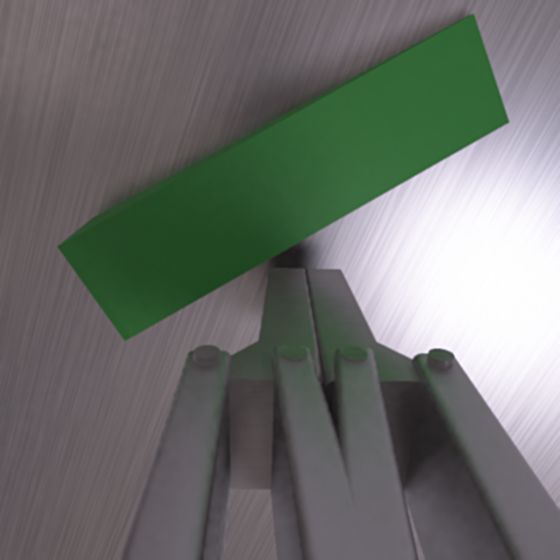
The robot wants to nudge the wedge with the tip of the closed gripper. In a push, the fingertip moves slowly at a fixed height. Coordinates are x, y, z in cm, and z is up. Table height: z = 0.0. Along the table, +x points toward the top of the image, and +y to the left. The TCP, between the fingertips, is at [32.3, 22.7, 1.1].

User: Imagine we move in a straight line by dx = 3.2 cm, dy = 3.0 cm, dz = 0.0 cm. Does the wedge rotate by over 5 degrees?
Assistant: Yes

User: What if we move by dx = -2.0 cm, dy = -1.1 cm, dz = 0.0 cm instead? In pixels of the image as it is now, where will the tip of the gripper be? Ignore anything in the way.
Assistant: [338, 373]

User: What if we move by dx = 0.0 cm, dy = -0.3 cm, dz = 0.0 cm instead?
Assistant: [314, 309]

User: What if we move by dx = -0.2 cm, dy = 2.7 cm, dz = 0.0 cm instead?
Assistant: [202, 318]
